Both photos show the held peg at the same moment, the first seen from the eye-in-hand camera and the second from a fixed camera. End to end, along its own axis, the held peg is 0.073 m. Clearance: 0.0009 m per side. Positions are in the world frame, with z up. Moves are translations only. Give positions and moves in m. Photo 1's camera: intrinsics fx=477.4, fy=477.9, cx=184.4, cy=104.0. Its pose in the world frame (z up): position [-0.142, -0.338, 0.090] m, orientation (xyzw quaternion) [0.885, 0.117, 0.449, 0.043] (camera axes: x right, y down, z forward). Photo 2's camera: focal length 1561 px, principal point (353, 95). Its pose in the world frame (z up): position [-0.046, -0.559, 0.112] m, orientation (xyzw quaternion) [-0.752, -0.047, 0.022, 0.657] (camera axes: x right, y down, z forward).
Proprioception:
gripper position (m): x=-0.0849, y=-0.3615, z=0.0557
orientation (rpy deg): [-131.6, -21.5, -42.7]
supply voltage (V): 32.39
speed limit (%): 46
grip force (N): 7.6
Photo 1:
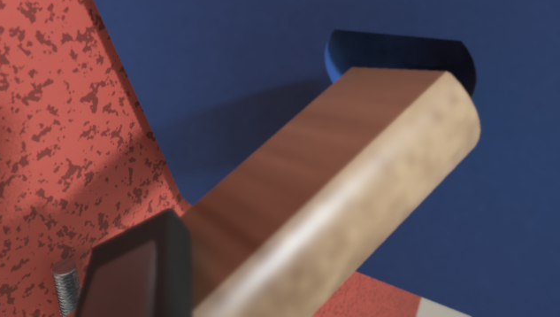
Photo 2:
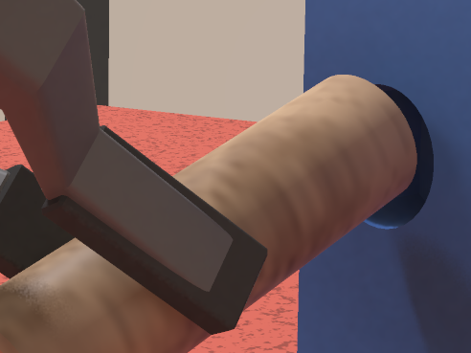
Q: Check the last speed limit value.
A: 46%
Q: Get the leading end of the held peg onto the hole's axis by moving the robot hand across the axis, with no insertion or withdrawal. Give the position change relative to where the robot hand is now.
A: x=-0.0008, y=0.0007, z=-0.0041
